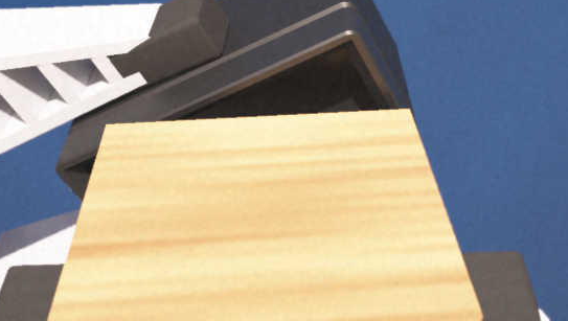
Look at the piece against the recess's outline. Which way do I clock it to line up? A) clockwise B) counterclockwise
B
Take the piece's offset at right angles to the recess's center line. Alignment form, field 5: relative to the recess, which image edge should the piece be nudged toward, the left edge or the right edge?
Left edge
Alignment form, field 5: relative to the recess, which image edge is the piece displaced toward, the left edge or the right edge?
Right edge
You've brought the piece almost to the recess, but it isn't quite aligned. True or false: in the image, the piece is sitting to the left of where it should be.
False
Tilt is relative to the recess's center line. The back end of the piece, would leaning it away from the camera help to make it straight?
Yes
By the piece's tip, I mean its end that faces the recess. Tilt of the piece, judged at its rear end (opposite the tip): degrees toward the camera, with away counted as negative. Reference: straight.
4.6°
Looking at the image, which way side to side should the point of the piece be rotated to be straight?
Right
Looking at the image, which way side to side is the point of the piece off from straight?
Left
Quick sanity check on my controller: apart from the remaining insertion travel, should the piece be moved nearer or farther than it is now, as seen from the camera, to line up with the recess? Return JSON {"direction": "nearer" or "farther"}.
{"direction": "farther"}
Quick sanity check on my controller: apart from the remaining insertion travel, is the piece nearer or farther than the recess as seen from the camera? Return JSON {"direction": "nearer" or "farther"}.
{"direction": "nearer"}
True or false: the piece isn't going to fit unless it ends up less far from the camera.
False
